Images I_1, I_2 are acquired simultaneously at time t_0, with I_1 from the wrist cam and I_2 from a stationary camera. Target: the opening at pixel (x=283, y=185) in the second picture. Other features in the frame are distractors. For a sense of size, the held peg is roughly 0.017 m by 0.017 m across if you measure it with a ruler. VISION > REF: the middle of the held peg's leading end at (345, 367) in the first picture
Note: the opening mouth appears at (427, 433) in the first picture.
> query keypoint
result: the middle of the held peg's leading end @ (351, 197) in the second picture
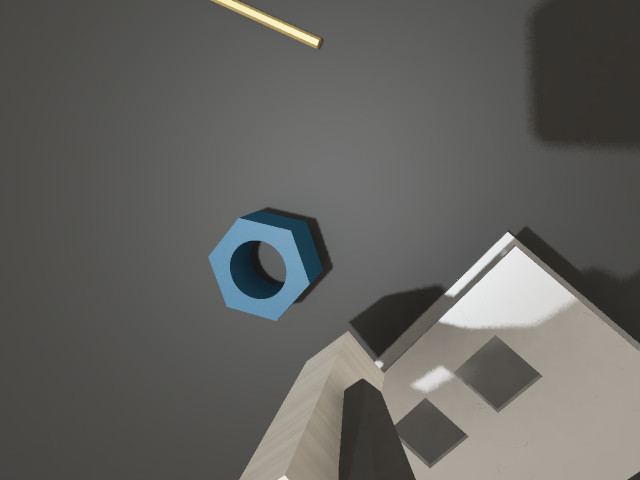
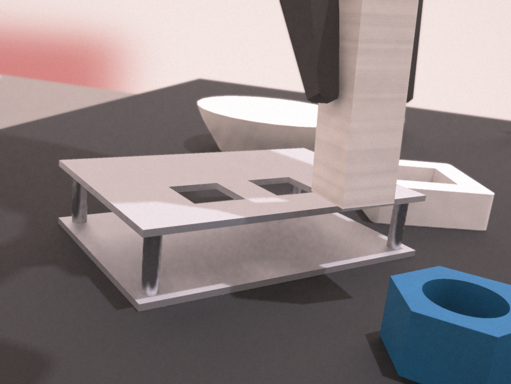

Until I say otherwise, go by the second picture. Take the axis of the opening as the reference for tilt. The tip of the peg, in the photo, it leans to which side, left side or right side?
right
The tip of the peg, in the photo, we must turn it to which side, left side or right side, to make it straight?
left
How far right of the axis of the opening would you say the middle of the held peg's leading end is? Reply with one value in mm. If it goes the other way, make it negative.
21.2
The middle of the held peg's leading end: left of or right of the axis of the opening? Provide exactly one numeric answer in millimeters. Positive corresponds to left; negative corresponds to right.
-21.2
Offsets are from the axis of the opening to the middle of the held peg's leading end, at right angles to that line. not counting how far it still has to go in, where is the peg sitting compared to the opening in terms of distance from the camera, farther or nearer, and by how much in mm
nearer, 26.0 mm
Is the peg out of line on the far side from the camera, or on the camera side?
On the camera side, 26.0 mm.
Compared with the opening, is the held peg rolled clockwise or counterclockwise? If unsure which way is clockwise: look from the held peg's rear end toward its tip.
clockwise
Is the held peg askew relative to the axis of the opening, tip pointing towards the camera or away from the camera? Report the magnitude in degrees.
away, 1°
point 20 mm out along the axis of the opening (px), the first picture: (423, 477)
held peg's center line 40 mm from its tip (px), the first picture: (314, 449)
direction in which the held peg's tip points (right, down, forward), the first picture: [0.22, -0.19, 0.96]
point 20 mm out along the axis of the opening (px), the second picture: (290, 126)
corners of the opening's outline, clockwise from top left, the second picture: (247, 180), (288, 177), (320, 191), (277, 195)
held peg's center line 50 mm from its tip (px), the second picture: (369, 14)
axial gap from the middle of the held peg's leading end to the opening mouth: 6.8 mm
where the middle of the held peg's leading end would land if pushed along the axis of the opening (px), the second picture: (348, 219)
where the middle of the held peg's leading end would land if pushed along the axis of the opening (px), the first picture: (349, 357)
